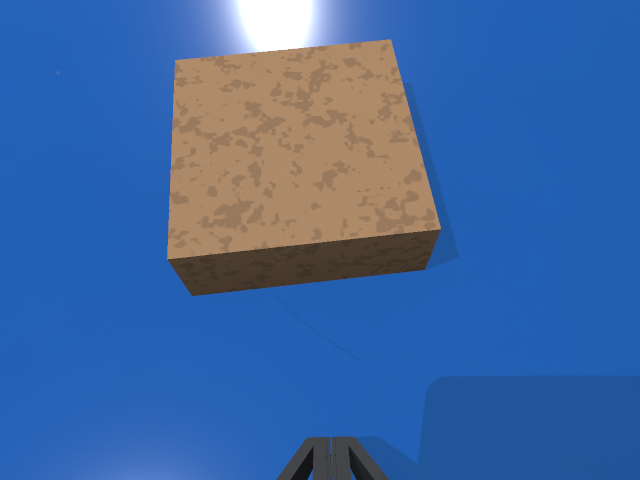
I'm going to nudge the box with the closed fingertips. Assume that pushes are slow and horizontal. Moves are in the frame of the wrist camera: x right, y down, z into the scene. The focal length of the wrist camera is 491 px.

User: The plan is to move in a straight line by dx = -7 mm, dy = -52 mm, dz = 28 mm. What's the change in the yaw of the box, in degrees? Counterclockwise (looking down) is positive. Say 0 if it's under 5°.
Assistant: 0
